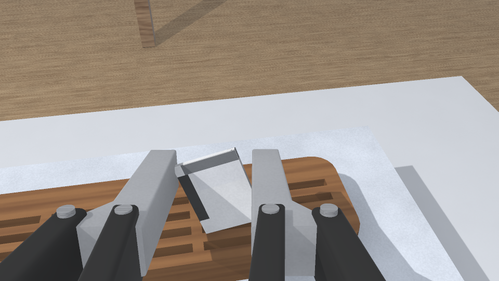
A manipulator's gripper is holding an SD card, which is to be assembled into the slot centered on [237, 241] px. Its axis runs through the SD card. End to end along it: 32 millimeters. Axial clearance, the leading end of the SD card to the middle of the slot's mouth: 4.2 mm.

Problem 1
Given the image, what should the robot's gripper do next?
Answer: Swing the SD card's rear end 18° right and 13° toward the camera, pivoting on its bottom. Twist it 10° counterclockwise, as seen from its rear end. Move the SD card 4.6 mm toward the camera. Then slide it straight in.

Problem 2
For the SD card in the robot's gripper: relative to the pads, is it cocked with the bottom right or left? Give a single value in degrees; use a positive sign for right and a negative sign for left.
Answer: +19
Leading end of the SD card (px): (235, 225)
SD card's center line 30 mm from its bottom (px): (205, 162)
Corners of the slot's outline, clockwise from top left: (203, 241), (269, 232), (271, 240), (204, 250)
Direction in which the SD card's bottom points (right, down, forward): [0.34, 0.83, 0.43]
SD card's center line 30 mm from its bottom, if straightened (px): (232, 168)
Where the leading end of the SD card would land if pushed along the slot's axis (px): (235, 231)
